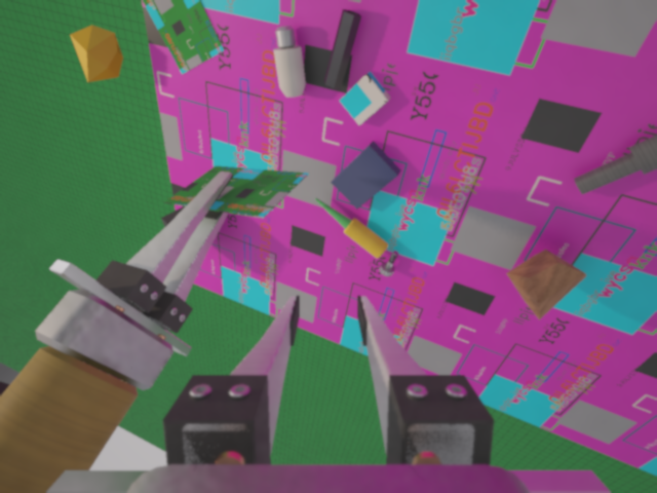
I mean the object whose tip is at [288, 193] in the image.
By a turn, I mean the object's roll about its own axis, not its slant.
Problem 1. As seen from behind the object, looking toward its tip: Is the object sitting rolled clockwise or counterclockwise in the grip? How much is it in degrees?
Counterclockwise, 16°
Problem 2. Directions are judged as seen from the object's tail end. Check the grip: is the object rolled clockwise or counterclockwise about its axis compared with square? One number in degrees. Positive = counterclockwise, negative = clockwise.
16
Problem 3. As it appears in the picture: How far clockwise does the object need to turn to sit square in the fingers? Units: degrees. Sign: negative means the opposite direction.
-16
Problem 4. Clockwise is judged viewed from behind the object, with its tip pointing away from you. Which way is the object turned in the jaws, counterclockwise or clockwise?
Counterclockwise
